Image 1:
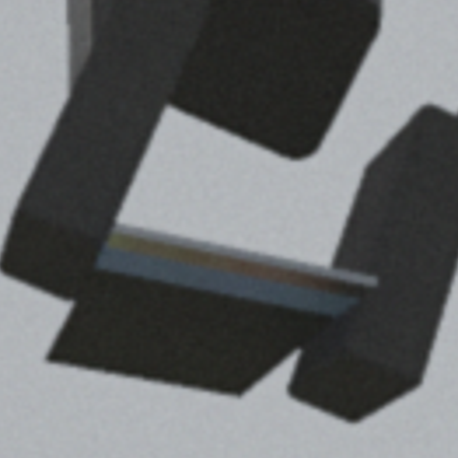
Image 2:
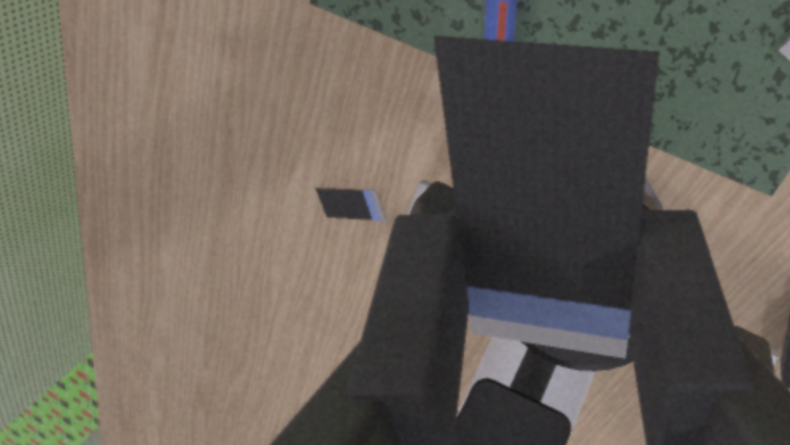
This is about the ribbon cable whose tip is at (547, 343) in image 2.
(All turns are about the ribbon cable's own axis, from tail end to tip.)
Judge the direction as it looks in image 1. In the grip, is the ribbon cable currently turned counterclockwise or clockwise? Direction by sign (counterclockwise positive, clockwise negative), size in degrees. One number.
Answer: +13

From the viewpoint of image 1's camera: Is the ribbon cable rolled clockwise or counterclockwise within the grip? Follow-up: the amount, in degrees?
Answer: 13 degrees counterclockwise

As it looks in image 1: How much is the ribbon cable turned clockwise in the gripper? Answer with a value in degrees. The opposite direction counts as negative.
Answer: -13

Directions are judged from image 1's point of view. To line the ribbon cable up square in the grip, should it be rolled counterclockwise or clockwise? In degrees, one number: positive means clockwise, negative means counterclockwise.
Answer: +13
